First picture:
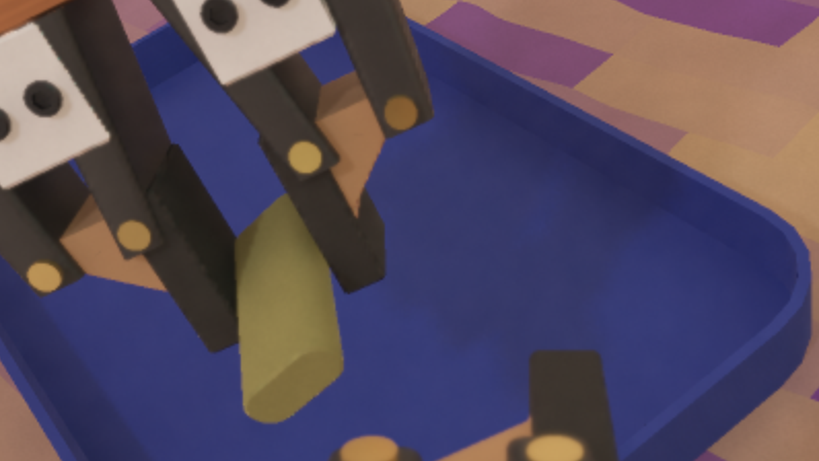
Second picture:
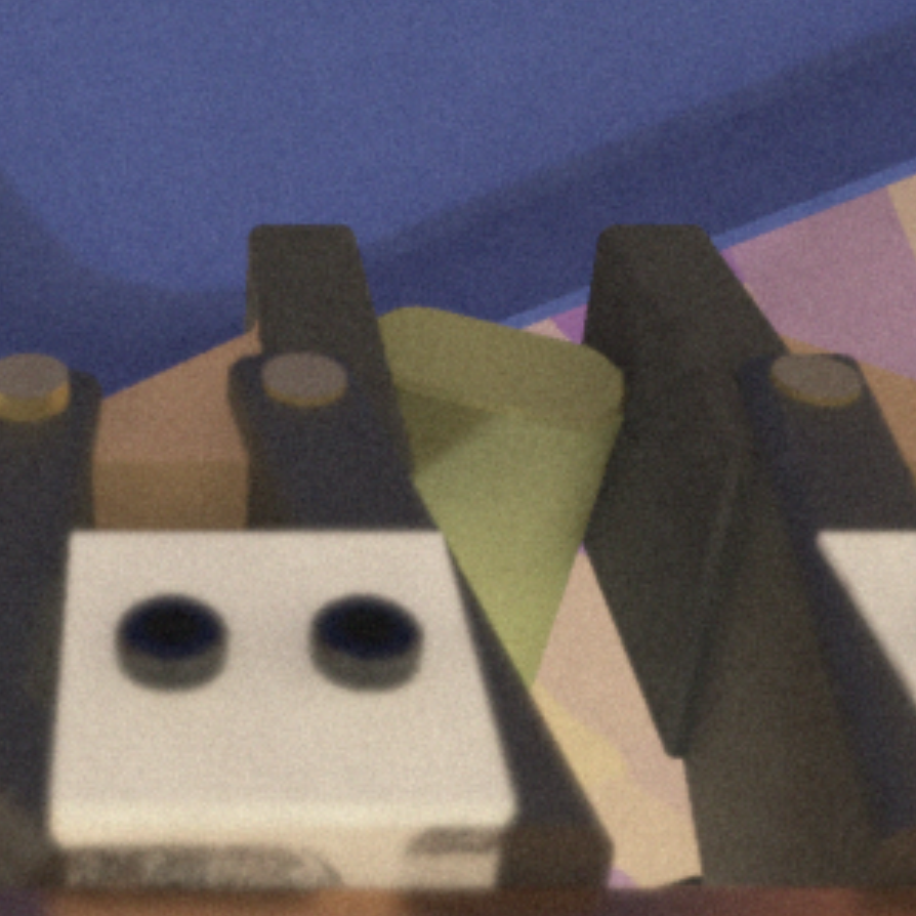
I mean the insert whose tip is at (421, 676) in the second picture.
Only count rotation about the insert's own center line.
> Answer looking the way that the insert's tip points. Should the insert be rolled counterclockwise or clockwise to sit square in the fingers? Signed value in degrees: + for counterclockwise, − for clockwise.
+19.7
